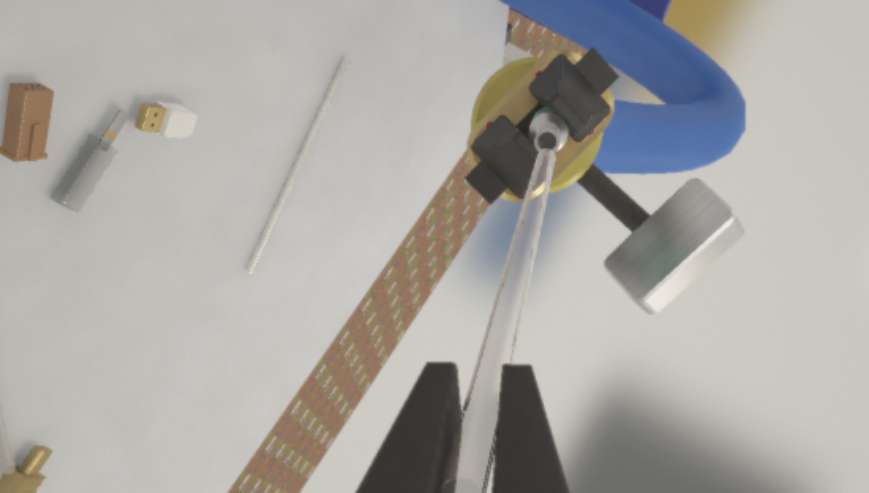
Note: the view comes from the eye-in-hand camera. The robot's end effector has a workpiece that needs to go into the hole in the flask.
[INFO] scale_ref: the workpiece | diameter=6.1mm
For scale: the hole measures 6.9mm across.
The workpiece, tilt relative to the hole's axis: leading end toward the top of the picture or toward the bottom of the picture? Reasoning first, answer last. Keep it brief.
Leading end at (546, 157)
50 mm back along its center line: (533, 207)
If it were straight, that would be at (543, 180)
The difference has a component of 27.3 px toward the bottom of the picture
At about 3.81 px/mm, that's 27.3 / 3.81 = 7.2 mm
Its rear end leans asin(7.2 / 50) = 8° that way, so its leading end points toward the top of the picture
=> Up

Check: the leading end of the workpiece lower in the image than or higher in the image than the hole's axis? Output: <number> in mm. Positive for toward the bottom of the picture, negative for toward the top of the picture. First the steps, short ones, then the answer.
Leading end at (546, 157), hole at (547, 141)
Gap along the axis ≈ 29.7 mm
Pushed straight in, it lands at (547, 147)
Its miss has a component of 6.2 px toward the bottom of the picture
Scale that way ≈ 2.81 px/mm
Offset = 6.2 / 2.81 = 2.2 mm
=> 2.2

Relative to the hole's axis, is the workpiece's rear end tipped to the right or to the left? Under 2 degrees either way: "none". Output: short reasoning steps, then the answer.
Leading end at (546, 157)
50 mm back along its center line: (533, 207)
If it were straight, that would be at (543, 180)
The difference has a component of 9.7 px to the left
At about 3.78 px/mm, that's 9.7 / 3.78 = 2.6 mm
Its rear end leans asin(2.6 / 50) = 3° that way, so its leading end points to the right
=> Left
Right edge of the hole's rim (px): (556, 141)
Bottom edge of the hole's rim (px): (547, 151)
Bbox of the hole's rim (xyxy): [537, 132, 556, 151]
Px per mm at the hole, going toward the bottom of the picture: 2.8
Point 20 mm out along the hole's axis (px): (546, 147)
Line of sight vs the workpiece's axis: 15 degrees
